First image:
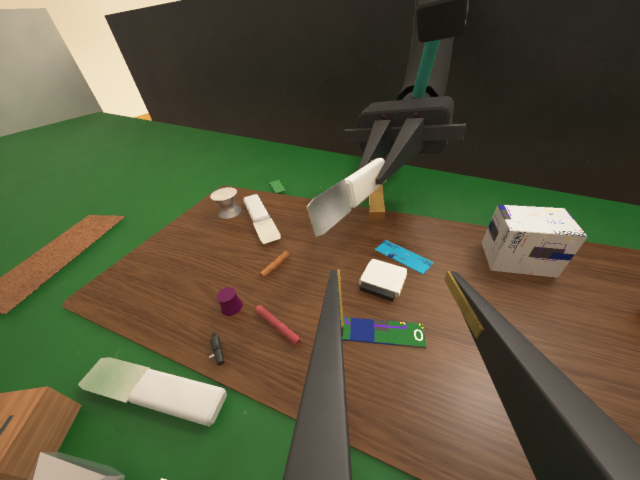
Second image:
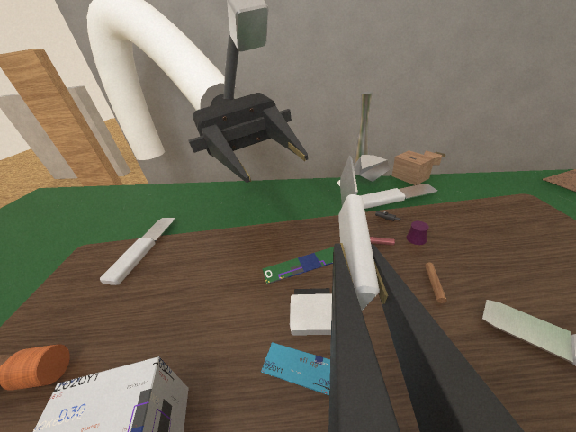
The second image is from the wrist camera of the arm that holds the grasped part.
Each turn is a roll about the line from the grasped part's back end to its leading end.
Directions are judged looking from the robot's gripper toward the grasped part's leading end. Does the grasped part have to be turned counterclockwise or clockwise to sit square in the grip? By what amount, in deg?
counterclockwise, 9°

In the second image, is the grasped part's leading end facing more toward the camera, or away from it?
away
